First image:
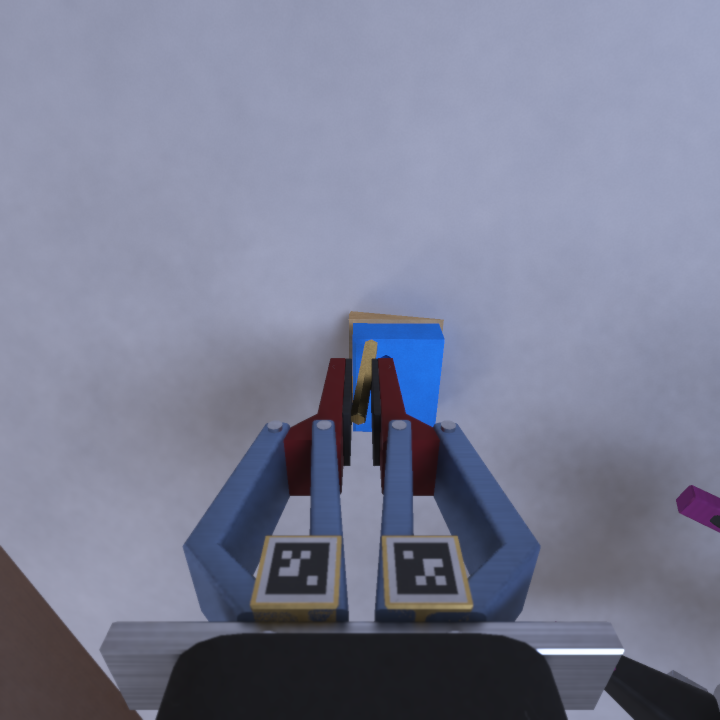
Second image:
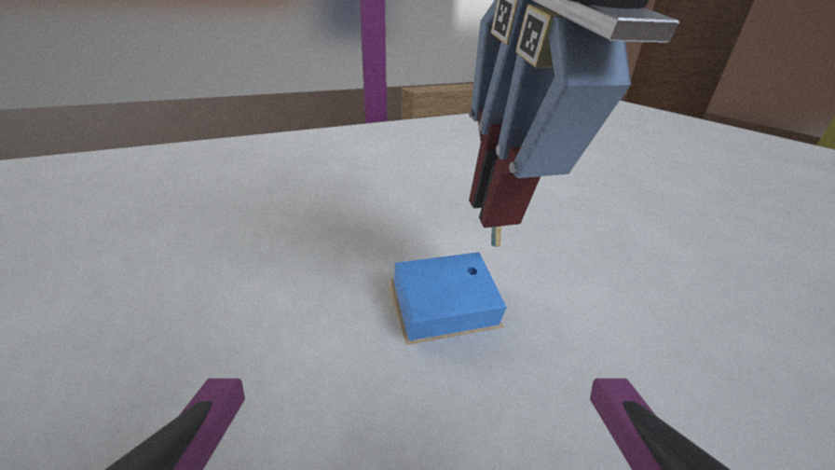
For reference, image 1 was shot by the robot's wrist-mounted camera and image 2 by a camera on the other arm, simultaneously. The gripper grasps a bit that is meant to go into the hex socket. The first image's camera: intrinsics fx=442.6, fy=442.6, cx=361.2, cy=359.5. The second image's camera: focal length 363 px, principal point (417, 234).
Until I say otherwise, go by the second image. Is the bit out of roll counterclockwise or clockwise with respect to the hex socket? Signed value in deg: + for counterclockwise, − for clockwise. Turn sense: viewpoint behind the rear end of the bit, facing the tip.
0
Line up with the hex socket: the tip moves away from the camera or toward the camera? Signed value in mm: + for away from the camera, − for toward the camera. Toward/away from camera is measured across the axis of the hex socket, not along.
-15.3
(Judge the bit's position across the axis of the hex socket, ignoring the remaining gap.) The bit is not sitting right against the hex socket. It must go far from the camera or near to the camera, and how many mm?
Near to the camera, by 15.3 mm.
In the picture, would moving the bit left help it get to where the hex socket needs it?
Yes
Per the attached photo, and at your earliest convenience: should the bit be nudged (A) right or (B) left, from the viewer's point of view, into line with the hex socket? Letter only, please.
B
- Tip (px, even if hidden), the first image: (371, 344)
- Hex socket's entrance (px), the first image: (385, 361)
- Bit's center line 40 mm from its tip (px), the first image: (360, 405)
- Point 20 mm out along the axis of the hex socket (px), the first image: (387, 382)
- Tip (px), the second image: (496, 244)
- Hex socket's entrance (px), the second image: (472, 270)
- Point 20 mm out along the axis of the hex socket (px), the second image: (478, 248)
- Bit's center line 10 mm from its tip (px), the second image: (496, 232)
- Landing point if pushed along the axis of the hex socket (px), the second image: (491, 258)
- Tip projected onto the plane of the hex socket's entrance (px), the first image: (370, 331)
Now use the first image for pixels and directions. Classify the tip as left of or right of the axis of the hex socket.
Left
